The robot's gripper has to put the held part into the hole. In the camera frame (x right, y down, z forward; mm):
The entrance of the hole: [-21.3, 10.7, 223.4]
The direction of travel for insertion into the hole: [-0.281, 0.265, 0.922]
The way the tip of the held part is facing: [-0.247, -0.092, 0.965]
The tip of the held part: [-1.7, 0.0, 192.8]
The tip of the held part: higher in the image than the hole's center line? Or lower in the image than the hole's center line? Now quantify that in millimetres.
1.9 mm higher
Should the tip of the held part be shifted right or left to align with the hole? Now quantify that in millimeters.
9.7 mm left
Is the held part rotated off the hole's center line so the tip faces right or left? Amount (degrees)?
1 degree right
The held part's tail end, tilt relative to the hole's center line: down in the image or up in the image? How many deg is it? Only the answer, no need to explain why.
21 degrees down
